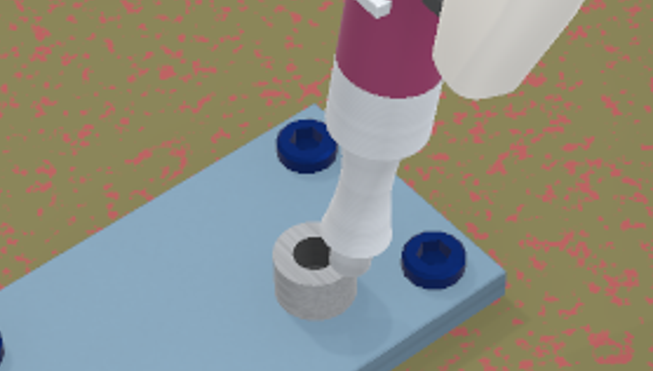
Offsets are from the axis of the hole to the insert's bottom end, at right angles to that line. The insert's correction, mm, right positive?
-4 mm
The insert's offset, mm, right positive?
4 mm
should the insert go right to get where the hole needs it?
no
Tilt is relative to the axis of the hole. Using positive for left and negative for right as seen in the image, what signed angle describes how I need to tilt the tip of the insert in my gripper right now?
-8°
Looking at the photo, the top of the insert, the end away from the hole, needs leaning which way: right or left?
left
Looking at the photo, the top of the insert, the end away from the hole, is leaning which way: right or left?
right
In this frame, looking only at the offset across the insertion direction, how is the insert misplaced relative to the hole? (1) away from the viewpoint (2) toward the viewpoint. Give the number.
2
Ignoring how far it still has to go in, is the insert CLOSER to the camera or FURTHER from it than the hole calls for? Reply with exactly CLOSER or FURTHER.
CLOSER
